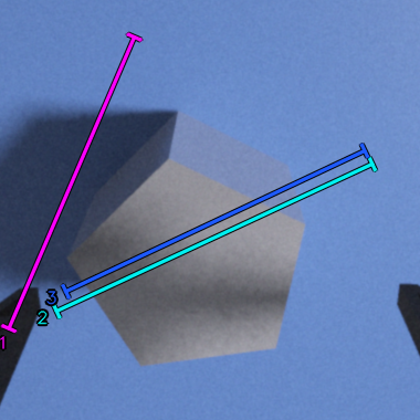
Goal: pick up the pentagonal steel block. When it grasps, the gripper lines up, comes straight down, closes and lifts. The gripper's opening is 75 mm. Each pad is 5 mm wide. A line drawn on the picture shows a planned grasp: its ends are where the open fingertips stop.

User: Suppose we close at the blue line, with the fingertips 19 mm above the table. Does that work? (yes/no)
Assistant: yes
